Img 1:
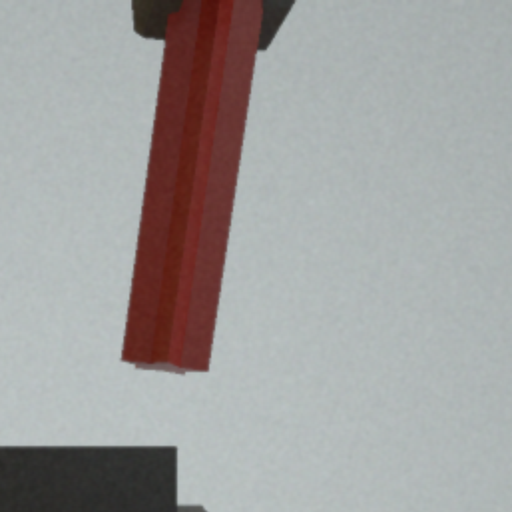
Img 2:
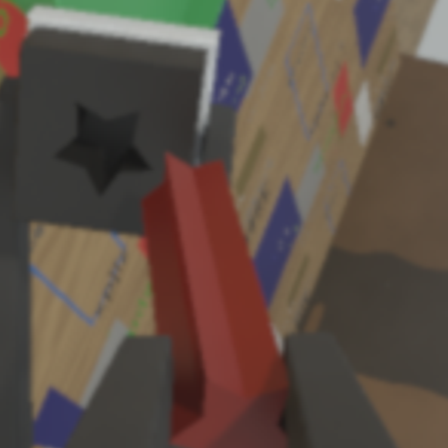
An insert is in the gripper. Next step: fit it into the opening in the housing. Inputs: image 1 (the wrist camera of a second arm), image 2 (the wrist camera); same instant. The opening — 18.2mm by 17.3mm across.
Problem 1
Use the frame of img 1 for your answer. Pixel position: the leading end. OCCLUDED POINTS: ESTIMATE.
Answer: (163, 368)
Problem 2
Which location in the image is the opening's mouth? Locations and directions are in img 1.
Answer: (72, 446)
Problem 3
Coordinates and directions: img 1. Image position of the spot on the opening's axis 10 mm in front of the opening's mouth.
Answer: (72, 388)
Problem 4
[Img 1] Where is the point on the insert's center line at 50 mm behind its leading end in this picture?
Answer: (207, 62)
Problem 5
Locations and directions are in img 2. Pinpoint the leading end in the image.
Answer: (187, 191)
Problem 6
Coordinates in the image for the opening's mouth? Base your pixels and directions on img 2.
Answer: (104, 148)
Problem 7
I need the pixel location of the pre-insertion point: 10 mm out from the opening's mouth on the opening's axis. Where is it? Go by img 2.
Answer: (96, 167)
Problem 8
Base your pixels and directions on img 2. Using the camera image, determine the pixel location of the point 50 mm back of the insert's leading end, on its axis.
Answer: (220, 347)
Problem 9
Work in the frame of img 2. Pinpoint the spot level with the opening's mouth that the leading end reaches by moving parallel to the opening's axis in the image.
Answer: (191, 164)
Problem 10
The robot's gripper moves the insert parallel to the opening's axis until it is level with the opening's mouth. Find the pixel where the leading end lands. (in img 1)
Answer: (162, 446)
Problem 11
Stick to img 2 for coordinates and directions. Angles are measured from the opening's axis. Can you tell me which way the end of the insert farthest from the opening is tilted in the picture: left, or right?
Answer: Right
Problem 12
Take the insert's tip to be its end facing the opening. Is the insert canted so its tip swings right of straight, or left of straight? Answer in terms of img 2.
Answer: Left
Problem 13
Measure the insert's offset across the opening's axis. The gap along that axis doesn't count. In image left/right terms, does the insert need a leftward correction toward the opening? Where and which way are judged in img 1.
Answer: Yes
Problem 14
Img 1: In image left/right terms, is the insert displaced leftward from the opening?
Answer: No
